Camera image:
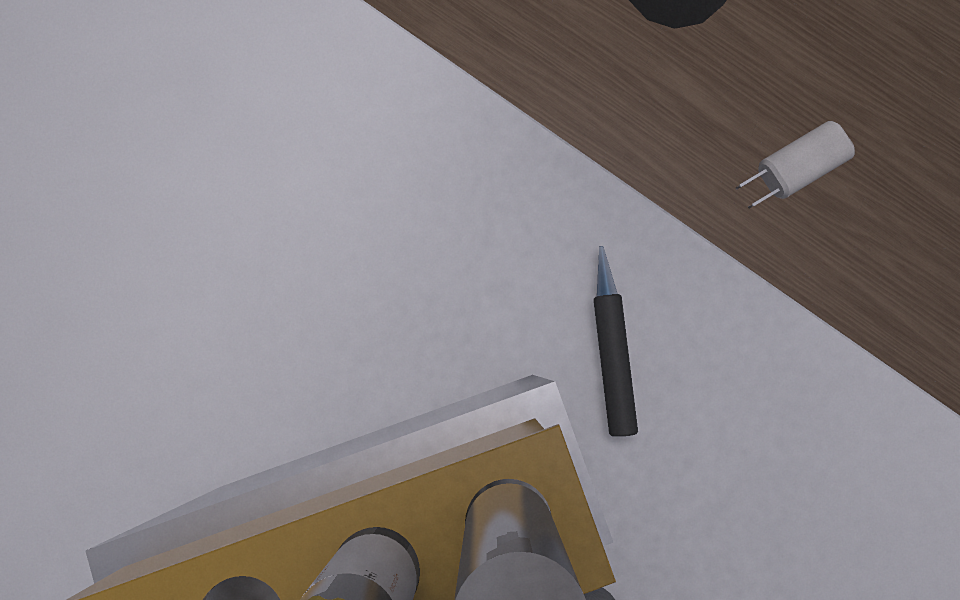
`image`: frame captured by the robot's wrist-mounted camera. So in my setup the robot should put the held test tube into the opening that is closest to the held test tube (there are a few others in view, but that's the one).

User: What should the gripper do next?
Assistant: It's lined up and straight, so push it straight in.
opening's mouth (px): (508, 523)
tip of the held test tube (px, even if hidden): (509, 528)
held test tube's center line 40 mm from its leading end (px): (515, 578)
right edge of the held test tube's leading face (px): (548, 528)
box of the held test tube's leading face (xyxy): [469, 487, 548, 569]
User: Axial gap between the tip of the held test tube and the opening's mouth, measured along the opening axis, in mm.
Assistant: Can't tell exactly from nearly end-on: probably 0 to 9 mm. A side view would help.
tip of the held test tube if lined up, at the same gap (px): (509, 528)
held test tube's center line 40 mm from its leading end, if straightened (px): (516, 578)
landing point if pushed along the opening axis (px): (508, 523)
